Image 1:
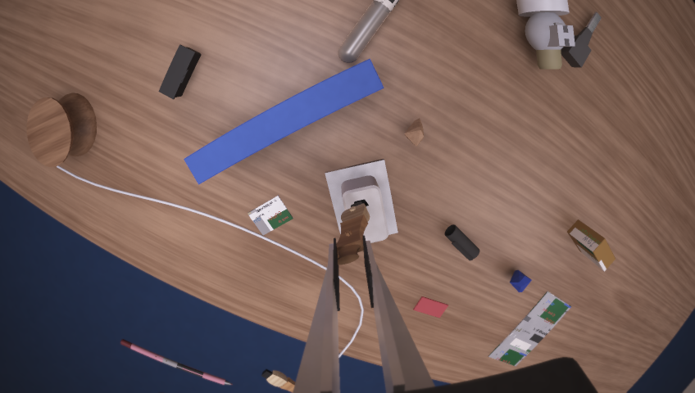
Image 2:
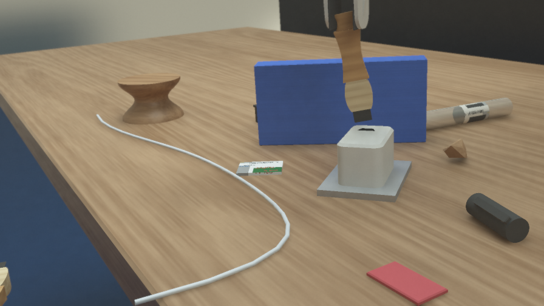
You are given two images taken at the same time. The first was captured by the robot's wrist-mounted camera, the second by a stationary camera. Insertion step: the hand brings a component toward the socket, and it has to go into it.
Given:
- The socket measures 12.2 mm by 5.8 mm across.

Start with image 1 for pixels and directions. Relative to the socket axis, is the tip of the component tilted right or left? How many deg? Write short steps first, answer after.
Tip at (357, 205)
50 mm back along its center line: (350, 240)
If it were straight, that would be at (363, 236)
The difference has a component of 13.4 px left
At about 1.68 px/mm, that's 13.4 / 1.68 = 8.0 mm
Its rear end leans asin(8.0 / 50) = 9° that way, so its tip points right
Final answer: Right, 9 degrees
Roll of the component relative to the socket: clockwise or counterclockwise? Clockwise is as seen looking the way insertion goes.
Counterclockwise
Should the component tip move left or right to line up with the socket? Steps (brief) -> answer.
Tip at (357, 205), socket at (360, 203)
Gap along the axis ≈ 5.9 mm
Pushed straight in, it lands at (356, 203)
Its miss has a component of 3.2 px left
Scale that way ≈ 1.35 px/mm
Offset = 3.2 / 1.35 = 2.4 mm
Final answer: Right
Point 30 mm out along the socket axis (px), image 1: (364, 219)
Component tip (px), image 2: (363, 120)
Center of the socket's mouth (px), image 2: (366, 129)
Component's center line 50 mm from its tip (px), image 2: (350, 46)
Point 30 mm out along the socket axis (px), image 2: (366, 85)
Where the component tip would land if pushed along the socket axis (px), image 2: (363, 128)
